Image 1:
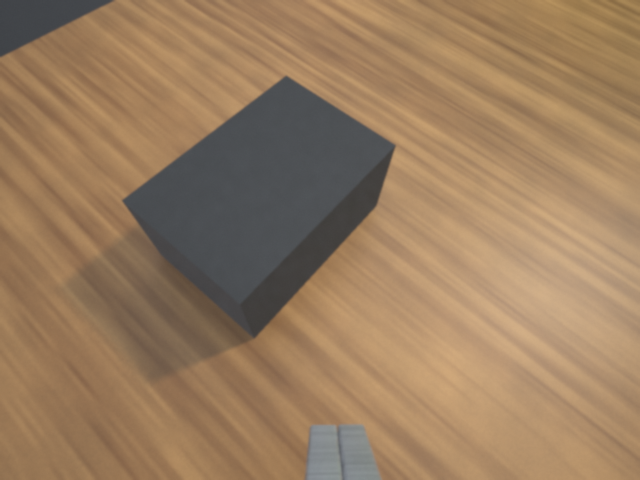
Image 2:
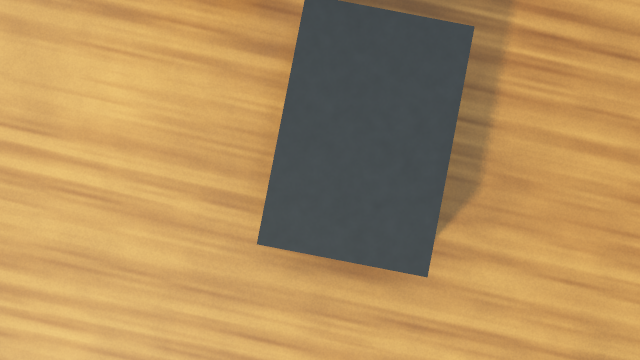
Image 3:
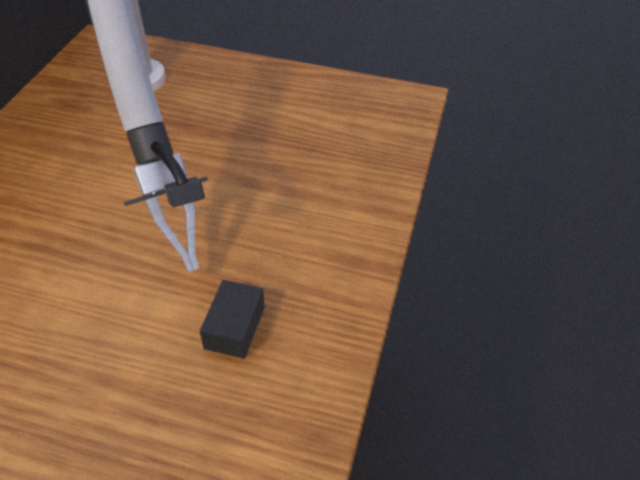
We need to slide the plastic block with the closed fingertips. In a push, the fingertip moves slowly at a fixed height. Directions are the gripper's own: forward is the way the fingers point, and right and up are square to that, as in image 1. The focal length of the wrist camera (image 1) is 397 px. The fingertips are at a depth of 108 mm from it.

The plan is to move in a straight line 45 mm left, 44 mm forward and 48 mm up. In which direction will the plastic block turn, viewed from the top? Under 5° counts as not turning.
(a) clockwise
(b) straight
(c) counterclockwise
a
